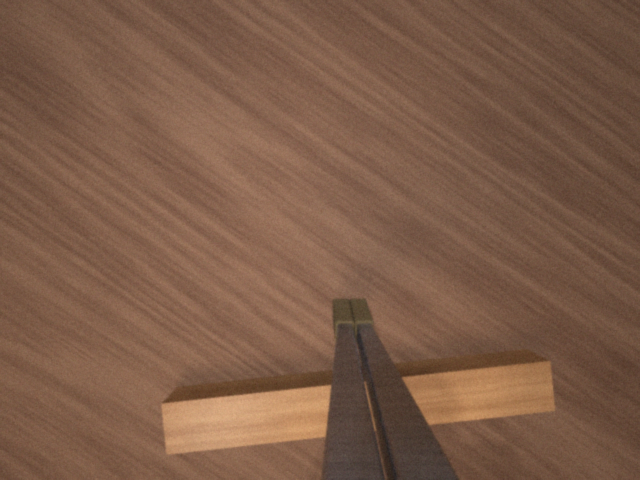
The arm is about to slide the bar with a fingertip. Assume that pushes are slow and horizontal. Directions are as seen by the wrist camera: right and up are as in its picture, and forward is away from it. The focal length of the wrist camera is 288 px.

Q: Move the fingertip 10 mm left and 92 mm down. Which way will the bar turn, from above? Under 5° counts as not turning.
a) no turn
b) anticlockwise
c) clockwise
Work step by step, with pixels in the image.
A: The push goes from (348, 308) to (330, 472).
In the image, it goes mostly down.
The center of mass is at (358, 398). Projected to the push's height, it's at (359, 402).
The push's line passes left of the center of mass.
Pushing down, left of the center of mass, turns it counterclockwise.
Answer: b

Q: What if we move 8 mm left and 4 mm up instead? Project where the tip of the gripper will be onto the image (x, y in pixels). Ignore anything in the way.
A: (334, 300)
